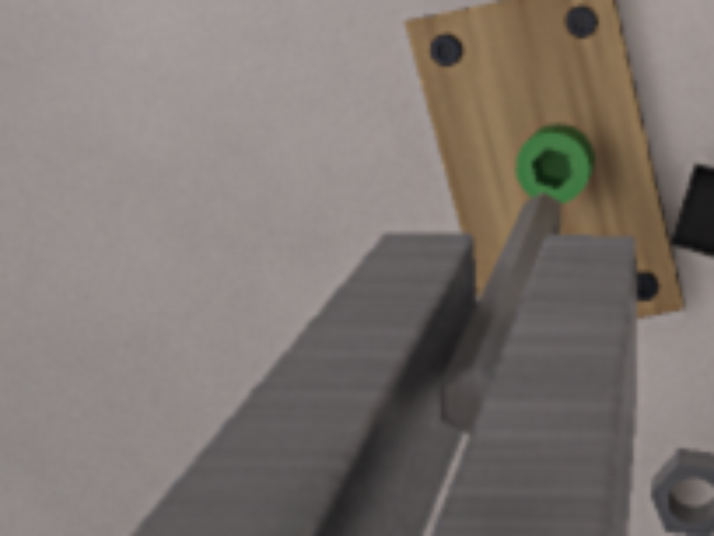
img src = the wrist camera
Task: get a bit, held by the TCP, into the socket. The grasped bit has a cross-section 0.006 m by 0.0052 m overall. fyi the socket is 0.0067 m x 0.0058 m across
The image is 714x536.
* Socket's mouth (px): (552, 168)
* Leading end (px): (543, 212)
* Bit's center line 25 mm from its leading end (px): (530, 248)
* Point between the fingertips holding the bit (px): (512, 314)
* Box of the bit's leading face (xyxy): [524, 192, 562, 232]
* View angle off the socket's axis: 13.8°
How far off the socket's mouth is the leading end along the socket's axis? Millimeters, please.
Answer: Can't tell exactly when looking along the axis: roughly 2 to 22 mm. A side view would help.
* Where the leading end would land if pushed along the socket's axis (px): (558, 188)
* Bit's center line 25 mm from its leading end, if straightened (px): (514, 259)
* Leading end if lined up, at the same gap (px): (537, 191)
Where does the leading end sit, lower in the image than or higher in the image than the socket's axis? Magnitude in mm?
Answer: 3.1 mm lower
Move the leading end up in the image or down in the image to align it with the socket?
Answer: Up
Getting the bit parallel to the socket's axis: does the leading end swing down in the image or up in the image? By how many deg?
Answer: 3.1° up
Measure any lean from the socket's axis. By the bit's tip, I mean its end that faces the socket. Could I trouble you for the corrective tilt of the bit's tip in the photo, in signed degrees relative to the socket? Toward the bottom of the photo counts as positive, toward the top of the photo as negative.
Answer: -3.1°
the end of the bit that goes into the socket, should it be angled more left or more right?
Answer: right
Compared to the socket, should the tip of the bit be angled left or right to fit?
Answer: Right.
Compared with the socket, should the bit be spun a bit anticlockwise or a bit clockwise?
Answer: anticlockwise
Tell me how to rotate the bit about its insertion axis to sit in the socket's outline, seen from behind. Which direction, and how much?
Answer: Counterclockwise, 12.7 degrees
